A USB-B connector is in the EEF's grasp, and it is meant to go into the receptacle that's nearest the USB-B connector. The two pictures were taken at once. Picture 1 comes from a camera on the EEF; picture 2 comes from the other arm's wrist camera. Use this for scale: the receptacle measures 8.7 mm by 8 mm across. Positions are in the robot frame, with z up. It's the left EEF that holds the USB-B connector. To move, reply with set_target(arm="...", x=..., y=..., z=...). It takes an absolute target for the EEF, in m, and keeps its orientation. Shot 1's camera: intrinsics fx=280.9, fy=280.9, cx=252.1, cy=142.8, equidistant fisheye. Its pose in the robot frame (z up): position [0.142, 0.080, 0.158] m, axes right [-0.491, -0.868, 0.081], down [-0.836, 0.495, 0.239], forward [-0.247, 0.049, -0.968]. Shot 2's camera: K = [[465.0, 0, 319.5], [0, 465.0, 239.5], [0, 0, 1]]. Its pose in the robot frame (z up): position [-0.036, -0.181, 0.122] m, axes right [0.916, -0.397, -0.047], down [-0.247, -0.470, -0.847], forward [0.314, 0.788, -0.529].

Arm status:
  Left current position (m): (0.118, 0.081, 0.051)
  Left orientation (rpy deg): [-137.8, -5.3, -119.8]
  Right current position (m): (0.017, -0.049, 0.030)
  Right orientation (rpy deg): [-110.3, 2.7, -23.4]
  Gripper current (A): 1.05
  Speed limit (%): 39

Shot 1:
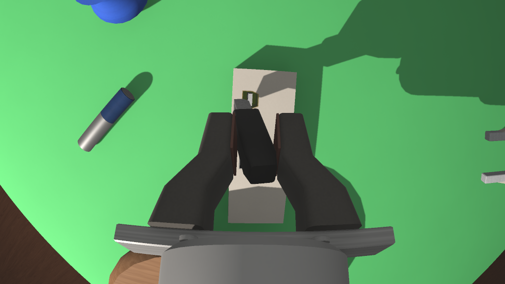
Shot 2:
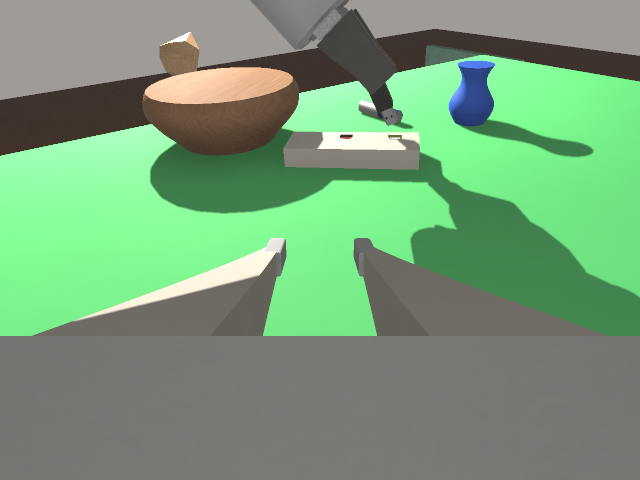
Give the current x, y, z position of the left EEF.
(0.118, 0.081, 0.051)
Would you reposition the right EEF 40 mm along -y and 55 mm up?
set_target(arm="right", x=0.017, y=-0.089, z=0.085)
